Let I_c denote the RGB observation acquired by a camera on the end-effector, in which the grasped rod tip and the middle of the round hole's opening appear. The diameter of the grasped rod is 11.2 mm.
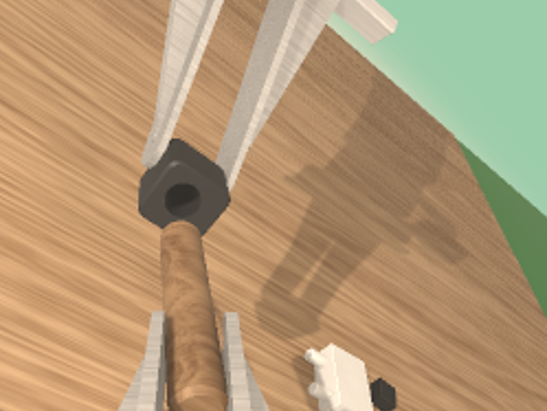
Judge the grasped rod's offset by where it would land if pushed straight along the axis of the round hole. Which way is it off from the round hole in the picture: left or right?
Left

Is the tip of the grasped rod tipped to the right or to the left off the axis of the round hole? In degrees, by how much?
1° left

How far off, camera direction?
4.6 mm too close to the camera.

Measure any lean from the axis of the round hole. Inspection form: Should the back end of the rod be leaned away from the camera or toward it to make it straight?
The back end should be leaned 5° away from the camera.

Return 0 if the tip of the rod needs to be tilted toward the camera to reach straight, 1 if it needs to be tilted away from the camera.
0
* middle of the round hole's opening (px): (182, 200)
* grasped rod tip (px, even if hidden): (180, 238)
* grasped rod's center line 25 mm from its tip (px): (185, 285)
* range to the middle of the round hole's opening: 18.6 cm
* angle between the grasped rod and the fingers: 4°
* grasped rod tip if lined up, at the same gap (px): (187, 252)
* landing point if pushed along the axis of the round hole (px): (176, 187)
